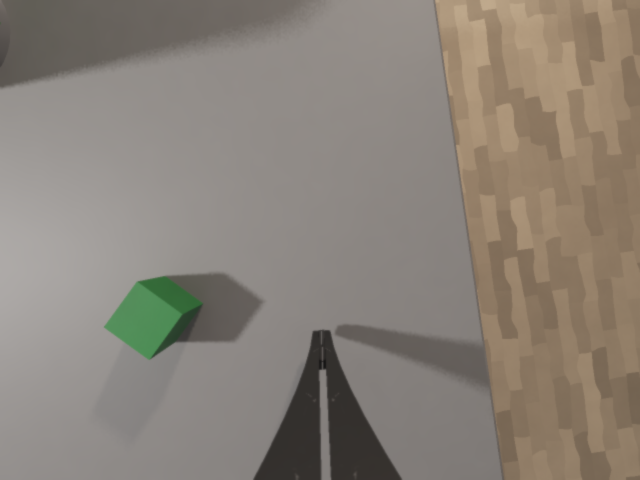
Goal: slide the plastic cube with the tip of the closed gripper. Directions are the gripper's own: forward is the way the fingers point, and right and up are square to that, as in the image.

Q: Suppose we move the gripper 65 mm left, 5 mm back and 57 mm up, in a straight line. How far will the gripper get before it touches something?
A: All the way
